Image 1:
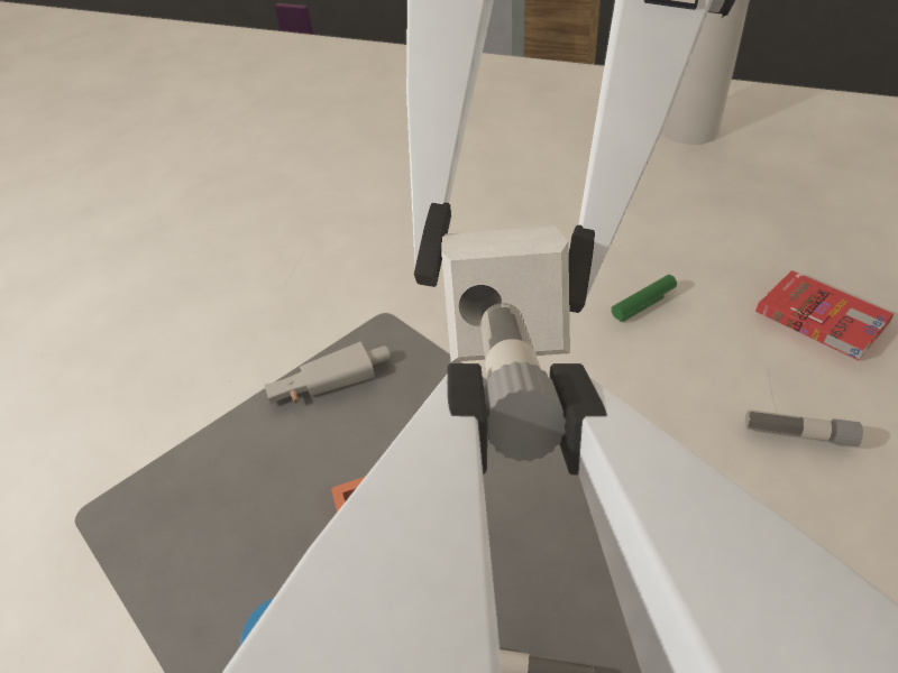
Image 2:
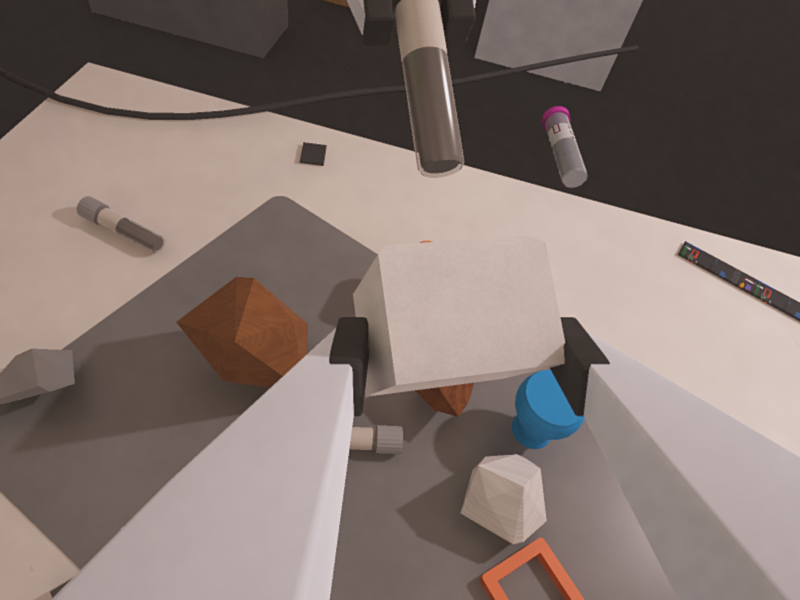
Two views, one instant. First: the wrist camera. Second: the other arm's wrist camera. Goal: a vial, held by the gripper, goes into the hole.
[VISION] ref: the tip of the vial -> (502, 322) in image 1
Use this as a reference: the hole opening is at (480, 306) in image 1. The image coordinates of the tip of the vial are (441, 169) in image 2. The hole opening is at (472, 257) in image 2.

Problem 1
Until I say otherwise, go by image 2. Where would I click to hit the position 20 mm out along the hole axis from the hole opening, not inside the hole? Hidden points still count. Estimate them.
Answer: (458, 177)
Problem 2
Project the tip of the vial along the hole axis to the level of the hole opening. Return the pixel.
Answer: (455, 256)
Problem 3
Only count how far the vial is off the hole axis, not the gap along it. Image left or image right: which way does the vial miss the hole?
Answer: Image left
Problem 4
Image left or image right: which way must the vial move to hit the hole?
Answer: Image right
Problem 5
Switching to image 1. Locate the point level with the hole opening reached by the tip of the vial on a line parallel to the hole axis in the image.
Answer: (496, 299)
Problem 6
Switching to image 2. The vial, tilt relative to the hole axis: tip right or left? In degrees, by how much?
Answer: Left, 1 degree
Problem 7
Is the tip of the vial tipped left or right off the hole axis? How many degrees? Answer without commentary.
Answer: Left, 1 degree
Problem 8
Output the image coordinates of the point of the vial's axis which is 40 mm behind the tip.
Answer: (418, 19)
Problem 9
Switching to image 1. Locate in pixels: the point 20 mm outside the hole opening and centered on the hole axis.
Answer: (484, 328)
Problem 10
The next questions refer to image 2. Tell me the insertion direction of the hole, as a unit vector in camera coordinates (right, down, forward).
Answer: [0.14, 0.97, -0.19]
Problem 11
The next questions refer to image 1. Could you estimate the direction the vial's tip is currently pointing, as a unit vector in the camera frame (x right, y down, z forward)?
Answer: [0.01, -0.33, 0.94]
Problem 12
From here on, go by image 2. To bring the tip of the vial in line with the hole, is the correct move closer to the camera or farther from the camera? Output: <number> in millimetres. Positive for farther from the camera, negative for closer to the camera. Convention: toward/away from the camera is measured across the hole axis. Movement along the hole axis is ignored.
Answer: 3.4
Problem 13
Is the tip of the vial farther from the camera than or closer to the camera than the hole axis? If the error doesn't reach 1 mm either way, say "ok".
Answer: Closer
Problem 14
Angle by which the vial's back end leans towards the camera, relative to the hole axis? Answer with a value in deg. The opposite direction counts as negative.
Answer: 0
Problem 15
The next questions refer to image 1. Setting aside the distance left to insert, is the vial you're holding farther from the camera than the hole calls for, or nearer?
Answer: Nearer
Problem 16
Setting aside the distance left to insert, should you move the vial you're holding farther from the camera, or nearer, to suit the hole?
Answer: Farther
